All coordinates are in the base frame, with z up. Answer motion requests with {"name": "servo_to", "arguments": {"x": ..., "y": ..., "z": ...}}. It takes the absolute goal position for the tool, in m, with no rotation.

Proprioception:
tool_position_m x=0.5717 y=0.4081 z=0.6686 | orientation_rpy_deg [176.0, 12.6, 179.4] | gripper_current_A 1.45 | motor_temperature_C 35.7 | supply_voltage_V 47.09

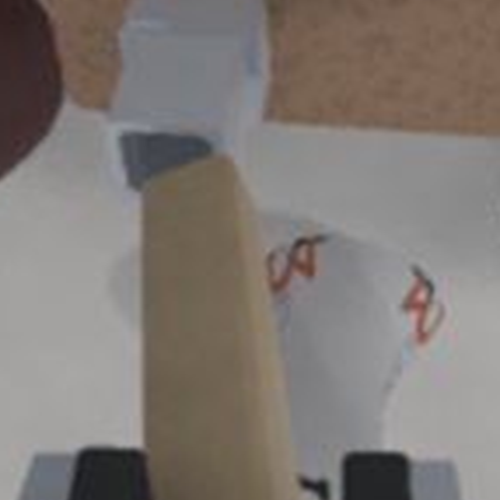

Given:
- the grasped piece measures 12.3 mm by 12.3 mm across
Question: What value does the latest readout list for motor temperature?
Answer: 35.7 C
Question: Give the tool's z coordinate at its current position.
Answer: 0.6686 m
